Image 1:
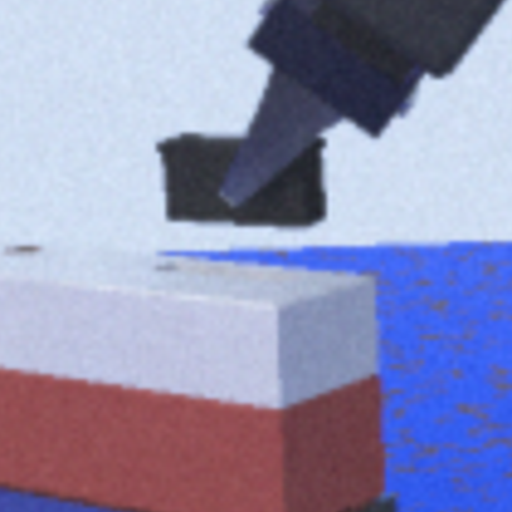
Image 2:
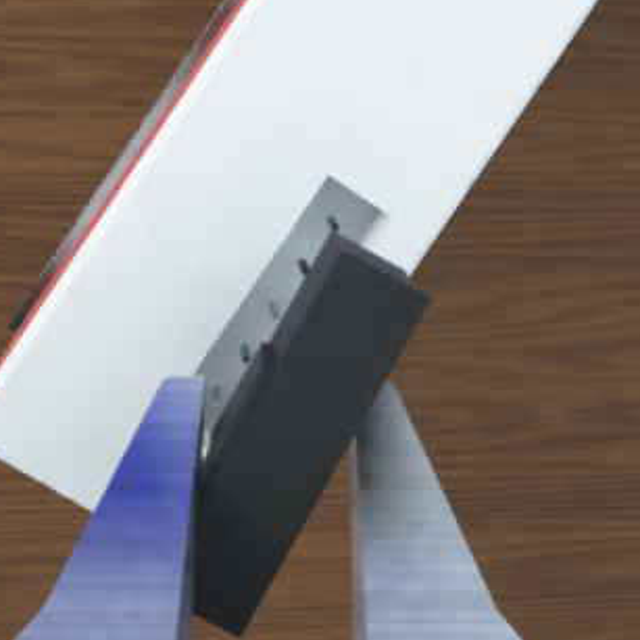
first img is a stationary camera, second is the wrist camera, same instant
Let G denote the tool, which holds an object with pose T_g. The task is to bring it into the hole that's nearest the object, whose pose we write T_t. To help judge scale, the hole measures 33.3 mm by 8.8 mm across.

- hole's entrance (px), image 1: (226, 271)
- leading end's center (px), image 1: (246, 220)
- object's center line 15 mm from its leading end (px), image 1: (240, 146)
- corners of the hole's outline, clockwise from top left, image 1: (148, 268), (176, 261), (305, 275), (278, 282)
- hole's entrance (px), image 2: (276, 319)
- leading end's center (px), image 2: (288, 389)
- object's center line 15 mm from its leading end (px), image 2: (290, 440)
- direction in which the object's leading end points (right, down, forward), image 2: [-0.06, -0.06, 1.00]
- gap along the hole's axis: 10.1 mm
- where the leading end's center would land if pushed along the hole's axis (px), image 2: (282, 358)
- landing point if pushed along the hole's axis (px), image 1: (248, 270)

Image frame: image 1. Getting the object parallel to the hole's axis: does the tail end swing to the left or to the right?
right

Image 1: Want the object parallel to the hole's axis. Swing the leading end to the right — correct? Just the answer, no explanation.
no

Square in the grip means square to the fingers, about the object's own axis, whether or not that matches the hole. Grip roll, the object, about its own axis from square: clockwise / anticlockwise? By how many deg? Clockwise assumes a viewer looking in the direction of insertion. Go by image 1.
clockwise, 27.5°

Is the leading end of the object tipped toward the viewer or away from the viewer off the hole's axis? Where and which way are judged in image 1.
away

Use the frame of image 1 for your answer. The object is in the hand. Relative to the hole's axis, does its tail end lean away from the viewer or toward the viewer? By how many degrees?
toward, 3.4°

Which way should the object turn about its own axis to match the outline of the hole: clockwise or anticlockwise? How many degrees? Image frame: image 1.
clockwise, 4.8°

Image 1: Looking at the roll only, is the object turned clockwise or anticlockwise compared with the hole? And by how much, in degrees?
anticlockwise, 4.8°

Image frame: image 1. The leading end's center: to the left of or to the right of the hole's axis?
right

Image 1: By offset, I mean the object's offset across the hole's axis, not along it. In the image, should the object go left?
Yes

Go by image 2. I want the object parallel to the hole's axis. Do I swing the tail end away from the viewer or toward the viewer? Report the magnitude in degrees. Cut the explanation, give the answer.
away, 3.2°

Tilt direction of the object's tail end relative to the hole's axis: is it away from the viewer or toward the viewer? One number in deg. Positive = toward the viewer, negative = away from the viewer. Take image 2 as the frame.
3.2

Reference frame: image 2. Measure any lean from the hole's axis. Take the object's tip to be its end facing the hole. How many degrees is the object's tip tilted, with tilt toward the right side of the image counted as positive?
3.0°

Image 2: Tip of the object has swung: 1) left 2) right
2
